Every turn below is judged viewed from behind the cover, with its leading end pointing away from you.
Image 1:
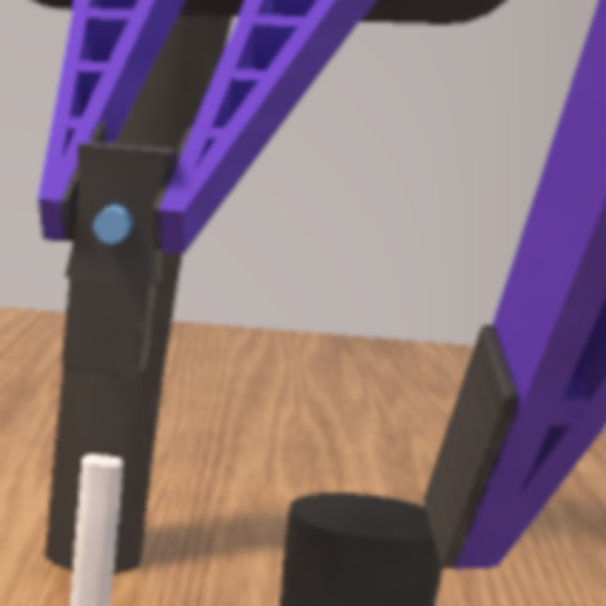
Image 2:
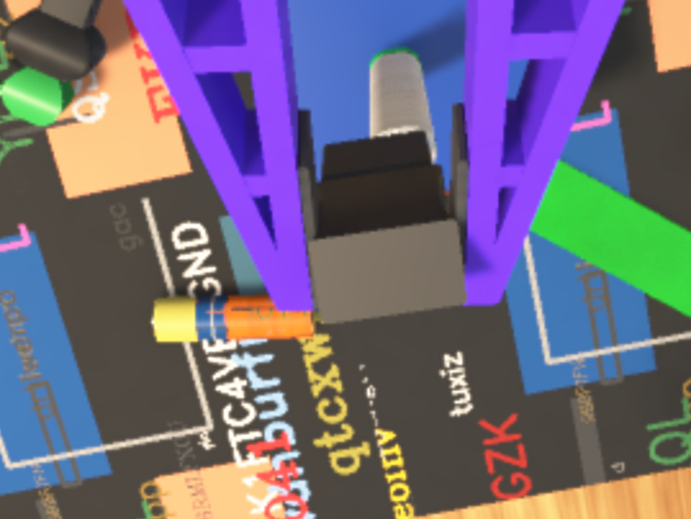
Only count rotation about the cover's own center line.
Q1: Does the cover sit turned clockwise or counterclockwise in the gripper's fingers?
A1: counterclockwise
